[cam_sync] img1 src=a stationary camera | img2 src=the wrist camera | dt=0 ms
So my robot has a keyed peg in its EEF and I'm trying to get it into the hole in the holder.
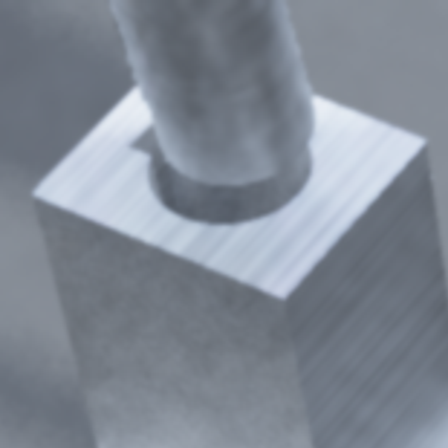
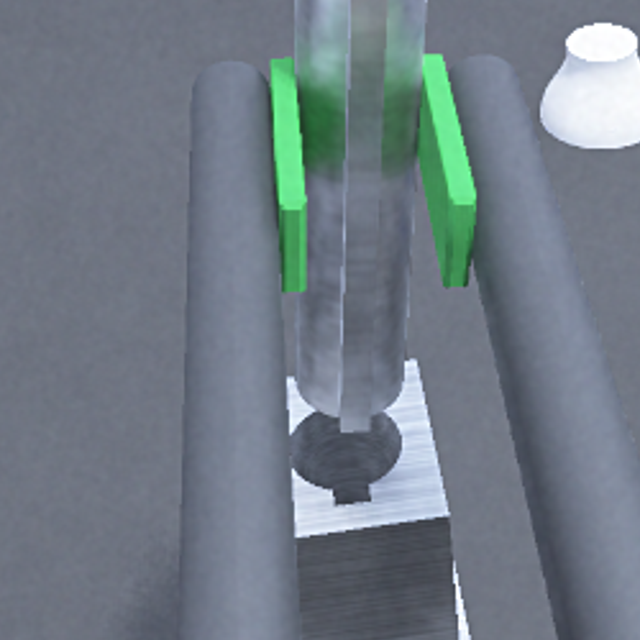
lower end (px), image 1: (238, 124)
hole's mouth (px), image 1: (230, 167)
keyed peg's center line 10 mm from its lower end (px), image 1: (207, 28)
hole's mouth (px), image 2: (344, 445)
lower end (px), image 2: (349, 378)
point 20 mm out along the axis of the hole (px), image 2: (324, 303)
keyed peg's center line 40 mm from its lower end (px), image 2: (359, 46)
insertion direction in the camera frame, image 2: [0.11, 0.80, 0.59]
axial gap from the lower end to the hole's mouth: 7 mm
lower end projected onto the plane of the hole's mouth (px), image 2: (355, 423)
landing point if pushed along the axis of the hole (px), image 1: (251, 192)
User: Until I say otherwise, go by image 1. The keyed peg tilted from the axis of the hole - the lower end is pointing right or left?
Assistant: right
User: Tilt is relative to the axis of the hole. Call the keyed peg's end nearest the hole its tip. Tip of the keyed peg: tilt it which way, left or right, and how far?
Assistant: 5° to the left
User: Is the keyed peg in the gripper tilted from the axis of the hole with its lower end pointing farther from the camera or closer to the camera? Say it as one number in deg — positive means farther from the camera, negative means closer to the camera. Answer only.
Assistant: 5
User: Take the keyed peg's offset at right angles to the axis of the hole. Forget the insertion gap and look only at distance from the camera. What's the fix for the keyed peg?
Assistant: Move it away from the camera.
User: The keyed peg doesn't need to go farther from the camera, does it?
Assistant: Yes, it does.
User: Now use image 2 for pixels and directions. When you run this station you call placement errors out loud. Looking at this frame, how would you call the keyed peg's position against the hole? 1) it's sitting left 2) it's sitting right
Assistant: 2
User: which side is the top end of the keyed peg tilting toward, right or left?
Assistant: right
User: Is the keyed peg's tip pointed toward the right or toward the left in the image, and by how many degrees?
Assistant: Toward the left, 7°
